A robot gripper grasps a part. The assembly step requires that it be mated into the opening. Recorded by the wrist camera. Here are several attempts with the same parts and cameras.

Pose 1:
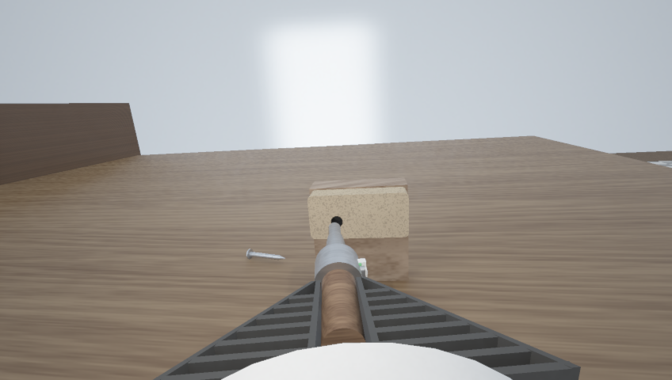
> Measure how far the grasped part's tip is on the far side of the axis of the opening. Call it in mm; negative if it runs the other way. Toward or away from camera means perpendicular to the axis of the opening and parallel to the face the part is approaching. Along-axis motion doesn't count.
-3.7
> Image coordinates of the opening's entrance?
[336, 221]

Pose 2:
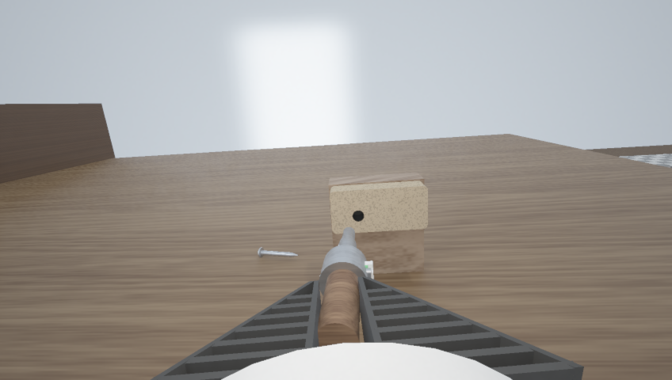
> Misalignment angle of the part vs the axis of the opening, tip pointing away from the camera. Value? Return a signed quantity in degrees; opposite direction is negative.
2
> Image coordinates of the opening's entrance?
[358, 216]

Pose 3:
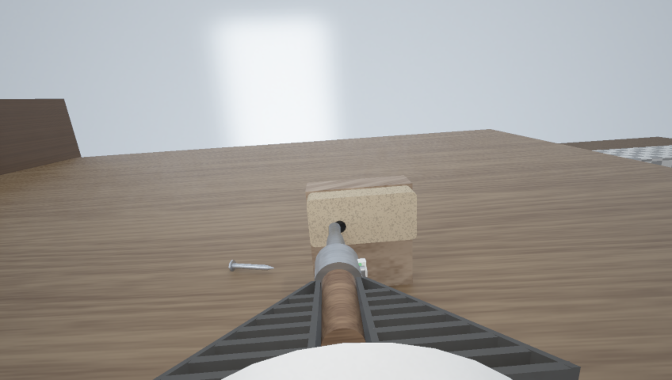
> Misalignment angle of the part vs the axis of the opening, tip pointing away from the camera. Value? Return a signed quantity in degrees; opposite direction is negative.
0
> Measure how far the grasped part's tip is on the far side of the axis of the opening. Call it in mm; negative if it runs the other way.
-0.3
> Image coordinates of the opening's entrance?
[339, 226]

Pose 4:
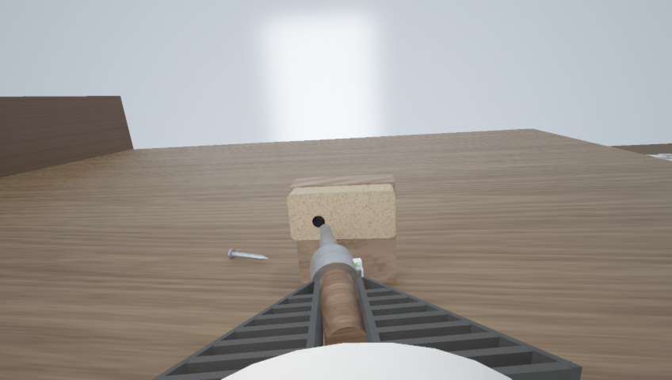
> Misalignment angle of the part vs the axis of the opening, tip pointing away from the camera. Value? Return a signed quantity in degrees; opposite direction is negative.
4
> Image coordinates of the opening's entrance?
[318, 221]
